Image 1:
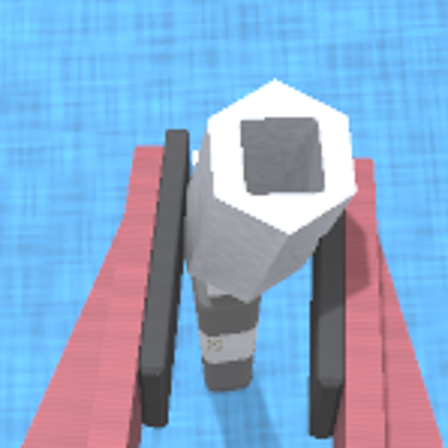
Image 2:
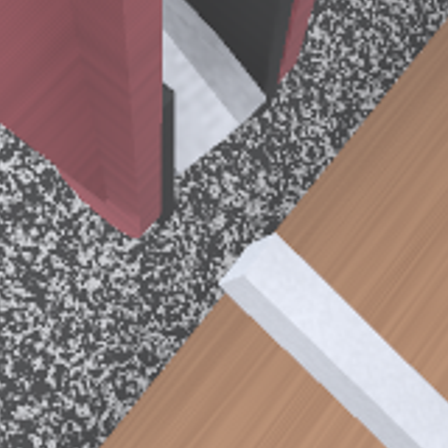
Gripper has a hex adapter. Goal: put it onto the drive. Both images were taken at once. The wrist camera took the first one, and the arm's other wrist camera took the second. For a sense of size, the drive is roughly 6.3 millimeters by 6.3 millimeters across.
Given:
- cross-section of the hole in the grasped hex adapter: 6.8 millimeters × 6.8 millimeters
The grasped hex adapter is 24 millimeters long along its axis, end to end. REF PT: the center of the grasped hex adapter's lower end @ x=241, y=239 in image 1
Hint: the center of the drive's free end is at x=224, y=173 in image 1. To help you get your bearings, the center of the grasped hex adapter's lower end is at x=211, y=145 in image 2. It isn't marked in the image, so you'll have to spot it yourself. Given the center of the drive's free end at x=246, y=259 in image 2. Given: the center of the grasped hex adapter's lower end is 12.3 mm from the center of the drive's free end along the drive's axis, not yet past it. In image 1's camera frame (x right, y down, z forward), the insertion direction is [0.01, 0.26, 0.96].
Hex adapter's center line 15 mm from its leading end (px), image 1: x=264, y=190
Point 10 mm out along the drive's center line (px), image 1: x=223, y=143
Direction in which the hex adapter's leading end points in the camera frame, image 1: [-0.12, 0.29, 0.95]
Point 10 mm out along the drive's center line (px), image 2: x=179, y=193
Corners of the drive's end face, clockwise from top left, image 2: x=249, y=244, x=277, y=231, x=243, y=274, x=216, y=285
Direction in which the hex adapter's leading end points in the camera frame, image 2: [0.63, 0.77, 0.13]
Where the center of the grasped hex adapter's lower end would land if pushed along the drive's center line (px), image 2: x=301, y=235
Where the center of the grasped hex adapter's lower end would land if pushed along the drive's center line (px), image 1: x=240, y=268

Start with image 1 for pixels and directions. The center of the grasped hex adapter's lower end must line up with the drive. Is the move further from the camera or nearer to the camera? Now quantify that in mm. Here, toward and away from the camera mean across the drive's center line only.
11.2 mm further

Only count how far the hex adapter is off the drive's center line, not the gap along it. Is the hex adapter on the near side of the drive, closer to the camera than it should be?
Yes

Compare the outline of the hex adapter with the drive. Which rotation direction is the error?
Clockwise

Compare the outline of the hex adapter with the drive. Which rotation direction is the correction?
Counterclockwise

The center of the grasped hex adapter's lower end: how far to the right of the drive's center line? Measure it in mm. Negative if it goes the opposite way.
+1.9

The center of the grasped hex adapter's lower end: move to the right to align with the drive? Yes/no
No

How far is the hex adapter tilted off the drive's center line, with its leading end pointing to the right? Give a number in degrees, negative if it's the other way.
-7.6

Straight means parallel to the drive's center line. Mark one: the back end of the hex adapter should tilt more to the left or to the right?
left

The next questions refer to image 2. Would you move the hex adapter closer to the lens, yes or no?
No

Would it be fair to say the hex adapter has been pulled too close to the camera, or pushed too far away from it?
pulled
